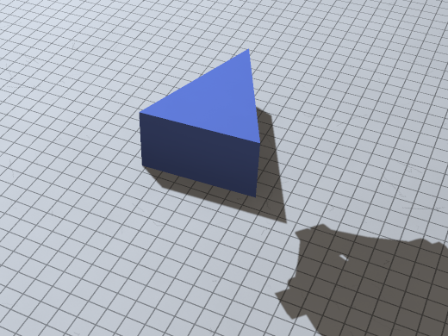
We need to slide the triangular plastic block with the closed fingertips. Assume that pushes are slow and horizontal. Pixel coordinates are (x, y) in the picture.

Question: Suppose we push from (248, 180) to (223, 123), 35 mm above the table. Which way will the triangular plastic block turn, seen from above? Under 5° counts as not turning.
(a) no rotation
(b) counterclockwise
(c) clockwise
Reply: b
